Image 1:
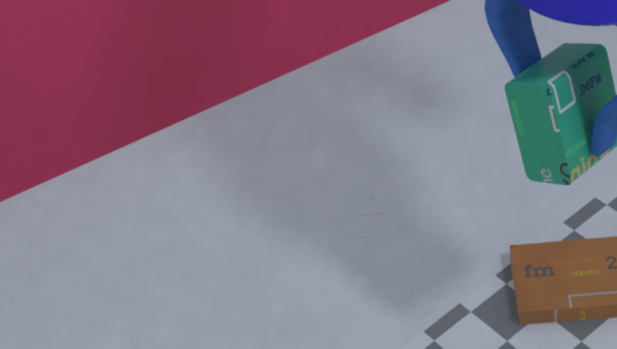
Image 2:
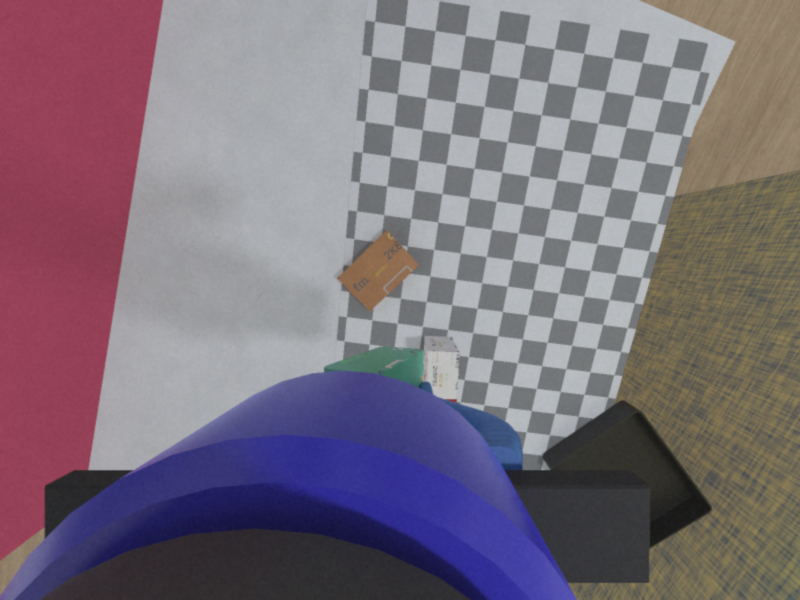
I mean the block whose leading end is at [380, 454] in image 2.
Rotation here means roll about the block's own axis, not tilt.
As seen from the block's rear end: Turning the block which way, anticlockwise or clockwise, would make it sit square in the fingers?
Anticlockwise

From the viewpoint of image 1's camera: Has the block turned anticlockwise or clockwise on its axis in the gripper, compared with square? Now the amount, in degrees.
22 deg anticlockwise

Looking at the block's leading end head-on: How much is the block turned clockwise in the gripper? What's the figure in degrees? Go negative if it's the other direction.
-22

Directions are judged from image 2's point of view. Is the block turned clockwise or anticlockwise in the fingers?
Clockwise
